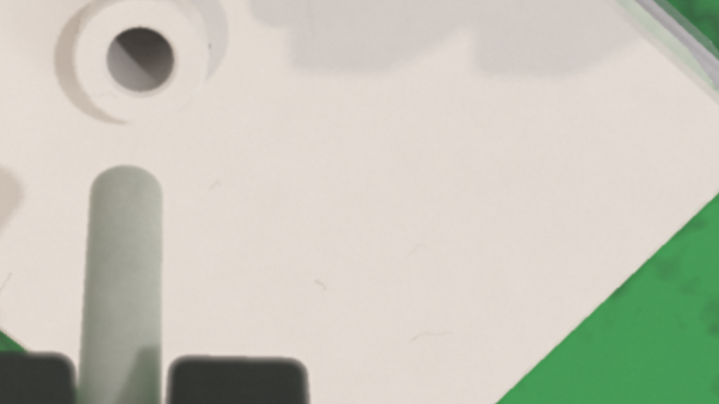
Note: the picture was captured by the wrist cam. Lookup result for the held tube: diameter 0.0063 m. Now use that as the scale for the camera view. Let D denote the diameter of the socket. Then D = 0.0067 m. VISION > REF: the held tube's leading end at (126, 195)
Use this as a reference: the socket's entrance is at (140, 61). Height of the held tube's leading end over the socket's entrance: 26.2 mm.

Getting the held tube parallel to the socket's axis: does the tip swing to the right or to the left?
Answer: right

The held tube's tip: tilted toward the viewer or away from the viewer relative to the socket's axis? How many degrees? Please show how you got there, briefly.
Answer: If it were straight, the held tube would be seen about 22° from end-on
It's seen about 36° from end-on
Its tail end leans 36 - 22 = 14° away from the viewer, so its tip points toward the viewer
Final answer: toward, 14°

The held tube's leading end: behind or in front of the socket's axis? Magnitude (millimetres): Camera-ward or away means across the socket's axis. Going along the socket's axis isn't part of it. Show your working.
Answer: Tip at (126, 195), socket at (140, 61)
Gap along the axis ≈ 26.2 mm
Pushed straight in, it lands at (141, 95)
Its miss has a component of 33.3 px away from the viewer
Scale that way ≈ 9.65 px/mm
Offset = 33.3 / 9.65 = 3.5 mm
Final answer: behind, 3.5 mm
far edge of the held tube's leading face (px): (120, 224)
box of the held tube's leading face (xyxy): [89, 165, 162, 224]
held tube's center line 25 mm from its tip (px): (119, 390)
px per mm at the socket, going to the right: 10.2
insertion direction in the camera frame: [0.02, -0.40, 0.92]
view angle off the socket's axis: 18°
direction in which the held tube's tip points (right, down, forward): [-0.02, -0.60, 0.80]
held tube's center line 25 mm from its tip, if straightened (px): (106, 324)
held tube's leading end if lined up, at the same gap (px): (124, 156)
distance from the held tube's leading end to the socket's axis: 3.5 mm
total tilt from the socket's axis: 14°
